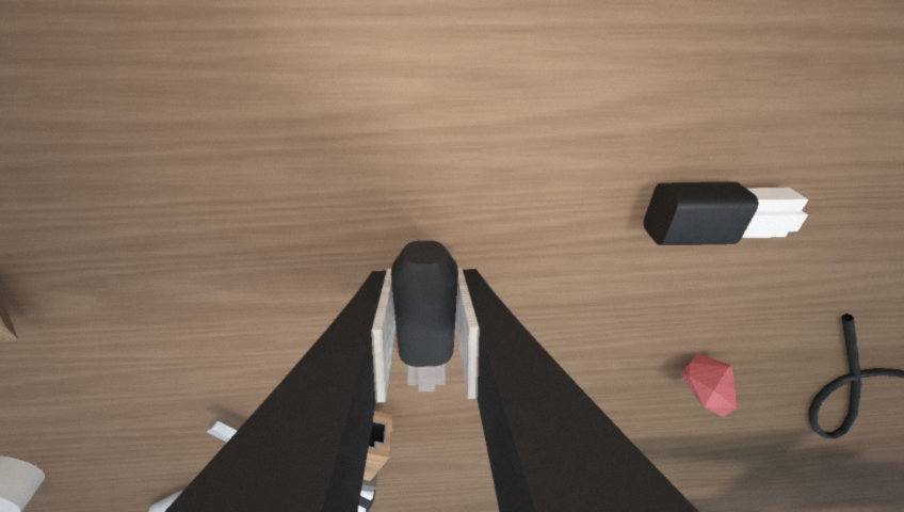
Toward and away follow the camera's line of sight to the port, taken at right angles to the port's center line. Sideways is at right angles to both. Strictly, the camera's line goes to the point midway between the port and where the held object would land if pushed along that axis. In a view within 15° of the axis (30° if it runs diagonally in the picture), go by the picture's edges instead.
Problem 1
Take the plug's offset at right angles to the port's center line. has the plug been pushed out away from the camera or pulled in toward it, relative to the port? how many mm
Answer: pushed out away from the camera, 2.8 mm

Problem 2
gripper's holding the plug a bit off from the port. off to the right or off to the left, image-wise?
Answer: to the right

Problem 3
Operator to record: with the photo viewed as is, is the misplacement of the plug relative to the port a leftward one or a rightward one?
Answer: Rightward

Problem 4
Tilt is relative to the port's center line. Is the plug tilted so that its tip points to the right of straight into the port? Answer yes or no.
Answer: yes

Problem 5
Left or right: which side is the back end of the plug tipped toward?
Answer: Left

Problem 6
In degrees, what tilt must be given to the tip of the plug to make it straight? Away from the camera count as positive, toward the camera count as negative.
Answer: -18.7°

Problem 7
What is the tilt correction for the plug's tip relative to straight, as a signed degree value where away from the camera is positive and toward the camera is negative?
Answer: -18.7°

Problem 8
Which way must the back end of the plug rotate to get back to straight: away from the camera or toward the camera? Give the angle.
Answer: Away from the camera, 18.7°
